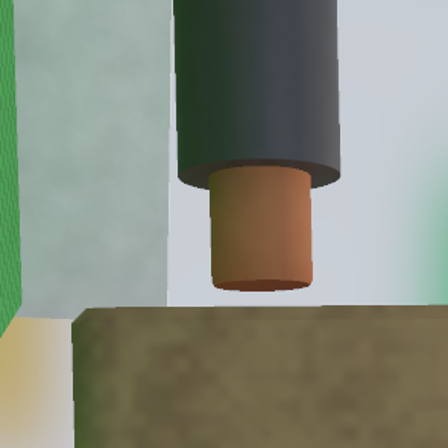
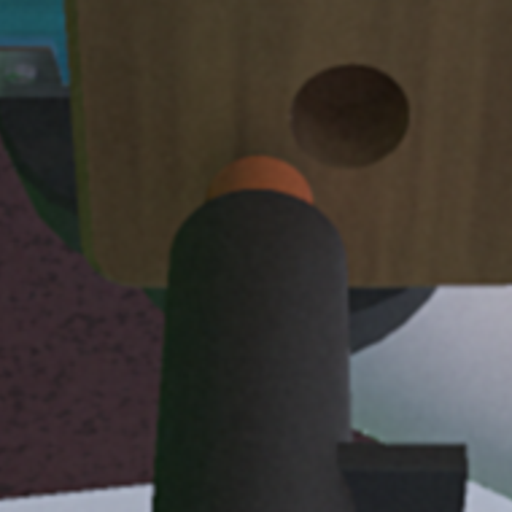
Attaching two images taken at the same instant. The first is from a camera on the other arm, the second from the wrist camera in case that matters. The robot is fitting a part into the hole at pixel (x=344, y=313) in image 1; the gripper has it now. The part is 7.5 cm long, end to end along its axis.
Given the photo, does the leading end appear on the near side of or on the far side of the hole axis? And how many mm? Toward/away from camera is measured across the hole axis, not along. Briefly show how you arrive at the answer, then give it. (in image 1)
Image 1: leading end at (262, 285), hole at (344, 313)
Image 2: leading end at (258, 201), hole at (349, 117)
Let g be the gap along the axis, d the offset away from image 1's camera, and s the offset to the right in image 1
s ≈ -8.4 mm
In image 1 it looks 2.8 mm out along the axis: 1.0 g - 0.04 d = 2.8
In image 2 it looks 6.9 mm out along the axis: 0.55 g - 0.83 d + 0.06 s = 6.9
Solving: g = 2.5 mm, d = -7.3 mm
Answer: Near side, 7.3 mm
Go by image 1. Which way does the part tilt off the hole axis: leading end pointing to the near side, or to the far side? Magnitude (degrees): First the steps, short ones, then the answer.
Leading end at (262, 285)
20 mm back along its center line: (257, 82)
If it were straight, that would be at (259, 78)
The difference has a component of 3.0 px to the far side
At about 2.42 px/mm, that's 3.0 / 2.42 = 1.2 mm
Its tail end leans asin(1.2 / 20) = 3° that way, so its leading end points to the near side
Answer: Near side, 3 degrees
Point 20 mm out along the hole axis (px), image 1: (343, 119)
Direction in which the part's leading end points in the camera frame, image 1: [0.02, 1.00, 0.02]
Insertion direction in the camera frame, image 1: [0.01, 1.00, 0.08]
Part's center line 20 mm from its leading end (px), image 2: (256, 327)
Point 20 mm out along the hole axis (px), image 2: (356, 252)
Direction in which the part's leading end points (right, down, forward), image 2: [0.02, -0.72, 0.70]
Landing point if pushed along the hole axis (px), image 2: (258, 185)
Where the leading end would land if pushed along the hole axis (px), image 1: (262, 311)
